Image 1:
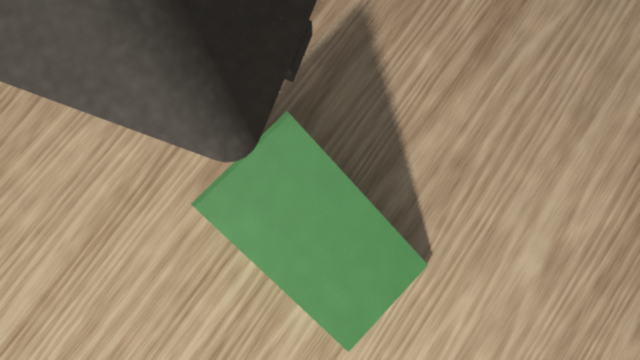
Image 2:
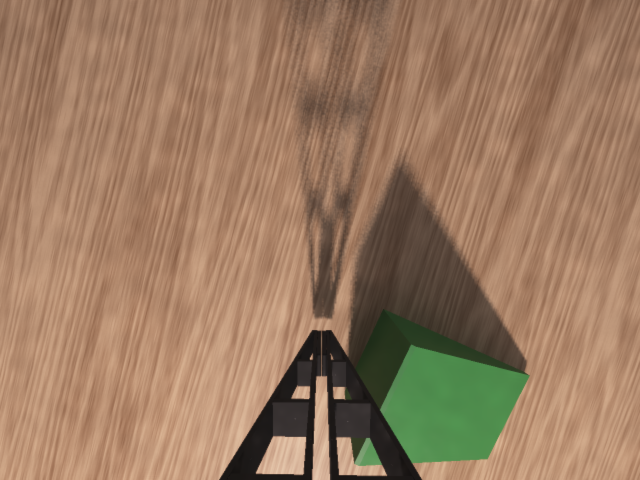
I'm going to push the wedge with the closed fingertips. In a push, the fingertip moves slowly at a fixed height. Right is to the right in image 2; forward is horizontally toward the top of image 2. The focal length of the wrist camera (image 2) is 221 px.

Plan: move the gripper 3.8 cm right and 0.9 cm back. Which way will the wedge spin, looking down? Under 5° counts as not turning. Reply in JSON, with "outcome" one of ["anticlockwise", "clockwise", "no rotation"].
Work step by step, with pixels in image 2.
The push goes from (321, 339) to (396, 356).
In image 2, it goes mostly right.
The center of mass is at (424, 390). Projected to the push's height, it's at (419, 381).
The push's line passes above the center of mass.
Pushing right, above the center of mass, turns it clockwise.
Answer: {"outcome": "clockwise"}

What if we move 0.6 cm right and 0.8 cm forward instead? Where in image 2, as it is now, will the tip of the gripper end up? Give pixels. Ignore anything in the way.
(333, 324)

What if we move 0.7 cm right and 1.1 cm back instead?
(335, 360)

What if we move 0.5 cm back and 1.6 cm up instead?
(321, 367)
